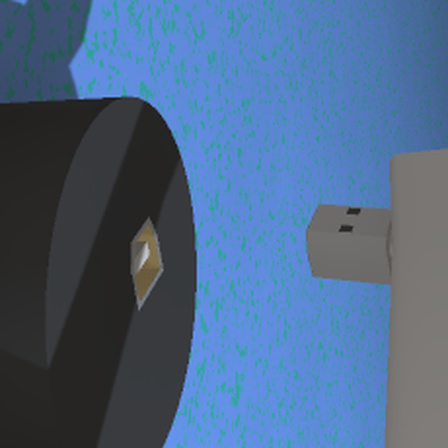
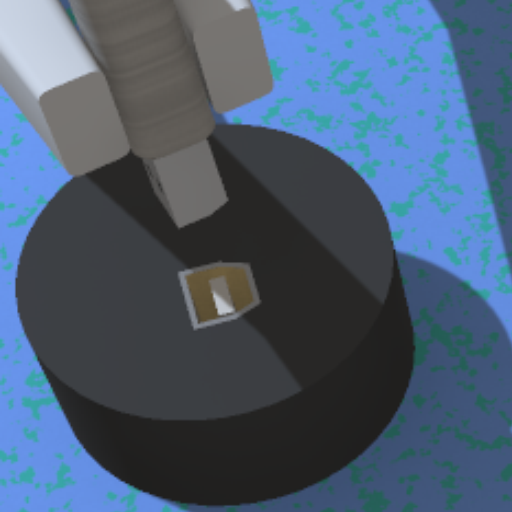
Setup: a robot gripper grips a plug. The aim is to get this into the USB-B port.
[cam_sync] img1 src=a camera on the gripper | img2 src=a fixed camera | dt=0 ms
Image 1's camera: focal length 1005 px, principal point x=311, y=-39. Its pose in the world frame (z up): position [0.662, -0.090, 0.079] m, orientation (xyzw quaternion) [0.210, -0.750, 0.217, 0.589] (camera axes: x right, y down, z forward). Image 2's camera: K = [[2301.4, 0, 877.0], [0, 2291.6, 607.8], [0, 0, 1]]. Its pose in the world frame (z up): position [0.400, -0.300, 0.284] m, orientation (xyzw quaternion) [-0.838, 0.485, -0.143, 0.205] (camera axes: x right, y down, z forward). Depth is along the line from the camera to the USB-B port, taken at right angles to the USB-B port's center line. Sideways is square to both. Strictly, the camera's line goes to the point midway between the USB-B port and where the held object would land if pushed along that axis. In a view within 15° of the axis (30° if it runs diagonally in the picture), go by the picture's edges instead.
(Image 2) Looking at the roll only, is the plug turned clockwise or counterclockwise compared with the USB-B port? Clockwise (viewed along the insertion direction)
Counterclockwise

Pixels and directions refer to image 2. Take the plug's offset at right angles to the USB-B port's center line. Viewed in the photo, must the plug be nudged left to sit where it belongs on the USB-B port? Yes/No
Yes

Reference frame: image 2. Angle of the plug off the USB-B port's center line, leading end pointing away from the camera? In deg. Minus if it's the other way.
-10

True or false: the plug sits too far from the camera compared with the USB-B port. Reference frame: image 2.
False
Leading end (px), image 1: x=316, y=237
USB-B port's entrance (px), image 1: x=145, y=259
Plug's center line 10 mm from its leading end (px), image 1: x=384, y=242
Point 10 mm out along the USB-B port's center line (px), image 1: x=212, y=258
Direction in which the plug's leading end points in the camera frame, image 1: [-0.93, 0.02, 0.36]
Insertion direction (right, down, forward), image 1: [-0.97, 0.08, 0.21]
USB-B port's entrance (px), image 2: x=220, y=292
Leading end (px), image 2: x=193, y=200
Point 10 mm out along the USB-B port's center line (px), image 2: x=204, y=247
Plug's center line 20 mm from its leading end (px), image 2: x=149, y=78
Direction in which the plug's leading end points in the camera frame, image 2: [0.03, 0.61, 0.79]
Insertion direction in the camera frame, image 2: [-0.04, 0.48, 0.88]
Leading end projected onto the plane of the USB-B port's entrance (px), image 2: x=232, y=312
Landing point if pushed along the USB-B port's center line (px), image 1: x=154, y=240

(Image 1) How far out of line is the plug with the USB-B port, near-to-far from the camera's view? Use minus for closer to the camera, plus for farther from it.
+3.1 mm

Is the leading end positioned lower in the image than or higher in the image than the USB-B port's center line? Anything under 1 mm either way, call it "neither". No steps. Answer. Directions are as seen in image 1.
Higher

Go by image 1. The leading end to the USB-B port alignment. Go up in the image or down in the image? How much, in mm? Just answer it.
2.7 mm down
